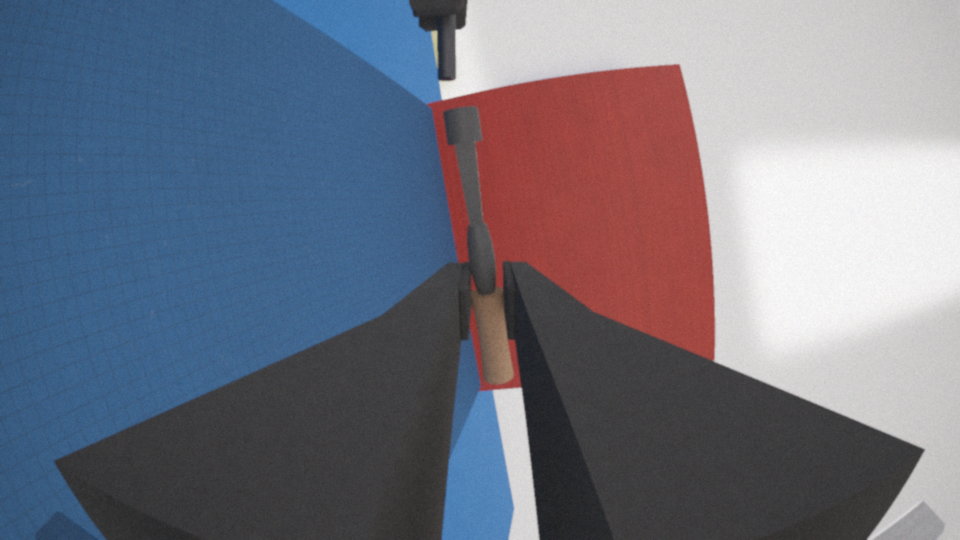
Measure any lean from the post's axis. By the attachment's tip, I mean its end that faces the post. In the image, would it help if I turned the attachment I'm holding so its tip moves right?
Yes
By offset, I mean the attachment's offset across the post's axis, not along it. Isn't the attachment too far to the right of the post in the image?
Yes
